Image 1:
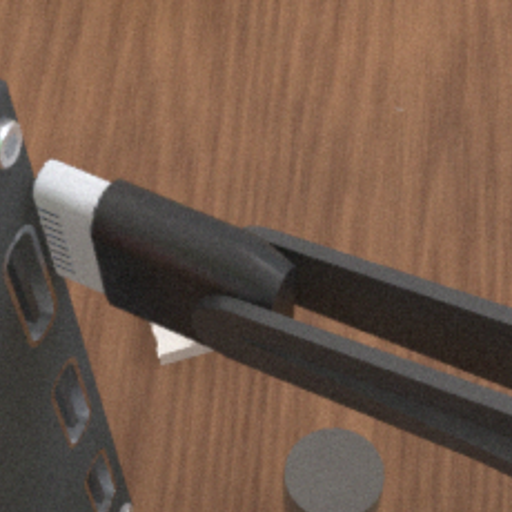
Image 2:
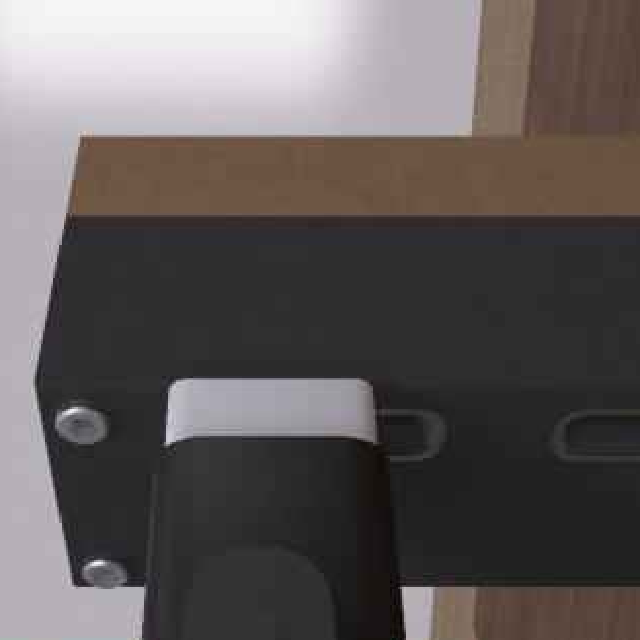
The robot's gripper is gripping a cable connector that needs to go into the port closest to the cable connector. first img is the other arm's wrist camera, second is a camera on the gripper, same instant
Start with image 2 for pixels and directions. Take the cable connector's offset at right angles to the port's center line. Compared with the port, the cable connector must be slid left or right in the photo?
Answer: Right
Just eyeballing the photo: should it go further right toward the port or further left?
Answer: It should go further right.
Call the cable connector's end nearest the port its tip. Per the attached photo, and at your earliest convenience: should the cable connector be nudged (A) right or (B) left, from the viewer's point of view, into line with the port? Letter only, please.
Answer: A
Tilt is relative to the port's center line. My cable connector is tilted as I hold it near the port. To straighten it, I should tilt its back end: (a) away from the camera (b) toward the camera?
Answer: b
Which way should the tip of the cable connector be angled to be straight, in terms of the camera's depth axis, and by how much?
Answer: Away from the camera, 2°
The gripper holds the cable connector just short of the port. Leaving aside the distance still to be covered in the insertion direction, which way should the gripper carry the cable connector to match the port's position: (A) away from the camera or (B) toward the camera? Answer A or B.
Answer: A
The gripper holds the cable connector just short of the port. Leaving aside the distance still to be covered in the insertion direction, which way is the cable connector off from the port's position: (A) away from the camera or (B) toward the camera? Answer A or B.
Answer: B
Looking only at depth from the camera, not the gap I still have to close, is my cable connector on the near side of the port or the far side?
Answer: It's on the near side.
